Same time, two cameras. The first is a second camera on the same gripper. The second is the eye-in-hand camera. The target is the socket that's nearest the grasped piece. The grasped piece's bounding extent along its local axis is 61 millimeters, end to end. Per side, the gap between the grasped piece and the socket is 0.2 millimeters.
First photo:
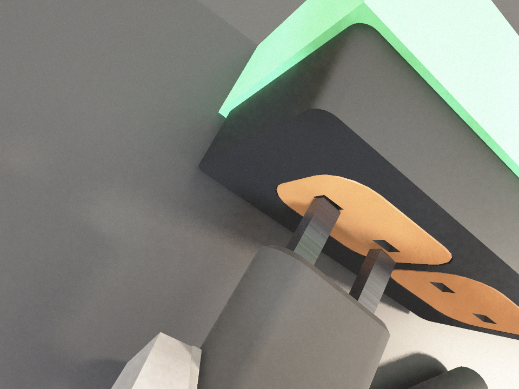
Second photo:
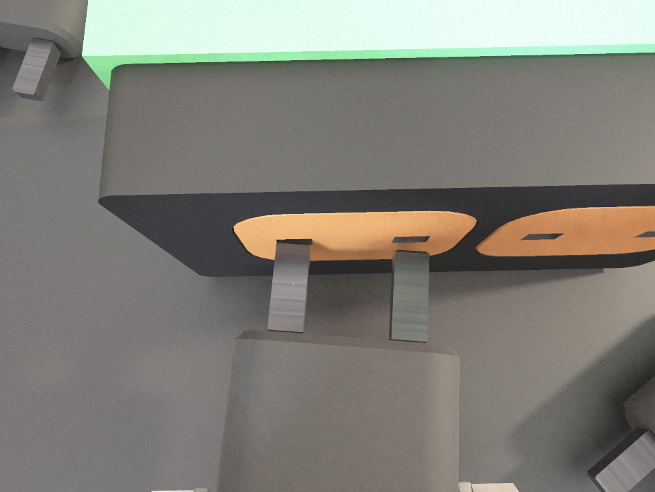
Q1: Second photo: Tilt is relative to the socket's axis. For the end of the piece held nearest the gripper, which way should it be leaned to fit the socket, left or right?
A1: right
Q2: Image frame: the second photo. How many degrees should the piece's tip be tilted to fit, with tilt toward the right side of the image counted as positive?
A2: -6°
